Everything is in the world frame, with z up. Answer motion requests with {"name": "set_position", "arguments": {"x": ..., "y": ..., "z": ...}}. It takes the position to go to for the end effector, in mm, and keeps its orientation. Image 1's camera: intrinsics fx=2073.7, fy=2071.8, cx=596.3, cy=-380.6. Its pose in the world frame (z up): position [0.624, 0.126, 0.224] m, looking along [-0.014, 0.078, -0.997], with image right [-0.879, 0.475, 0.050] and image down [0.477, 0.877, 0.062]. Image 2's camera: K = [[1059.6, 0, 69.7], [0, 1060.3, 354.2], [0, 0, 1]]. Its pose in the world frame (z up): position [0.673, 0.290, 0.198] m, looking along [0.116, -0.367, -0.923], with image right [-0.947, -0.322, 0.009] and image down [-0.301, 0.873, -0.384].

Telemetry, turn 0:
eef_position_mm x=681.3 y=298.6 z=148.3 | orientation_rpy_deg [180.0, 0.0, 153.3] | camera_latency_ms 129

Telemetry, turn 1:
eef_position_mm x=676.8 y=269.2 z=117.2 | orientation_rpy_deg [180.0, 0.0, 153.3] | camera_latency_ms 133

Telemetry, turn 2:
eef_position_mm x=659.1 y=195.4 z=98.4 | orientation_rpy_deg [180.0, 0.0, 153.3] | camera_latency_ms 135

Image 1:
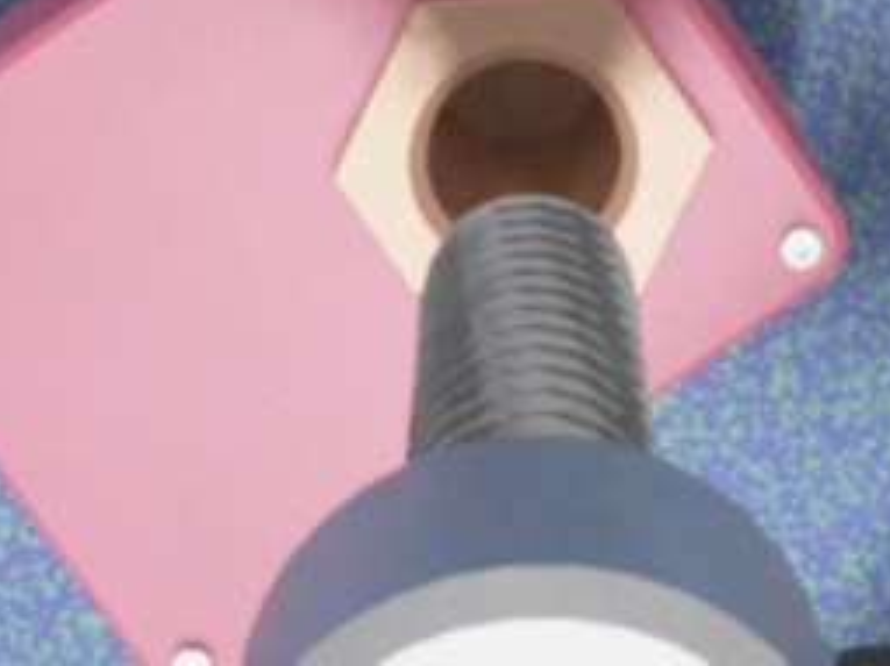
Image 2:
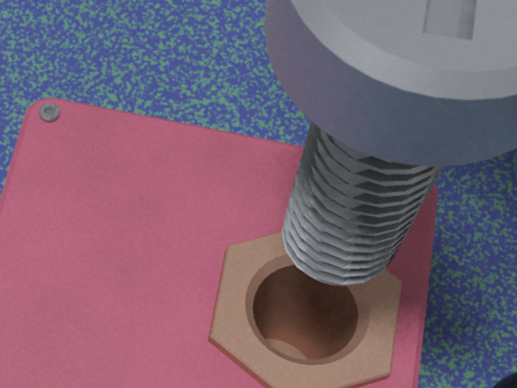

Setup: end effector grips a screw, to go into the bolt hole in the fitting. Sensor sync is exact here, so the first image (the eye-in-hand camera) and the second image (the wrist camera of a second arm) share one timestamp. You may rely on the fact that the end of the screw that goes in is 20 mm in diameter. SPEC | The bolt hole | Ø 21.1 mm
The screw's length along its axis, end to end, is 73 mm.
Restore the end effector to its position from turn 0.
{"name": "set_position", "arguments": {"x": 681.3, "y": 298.6, "z": 148.3}}
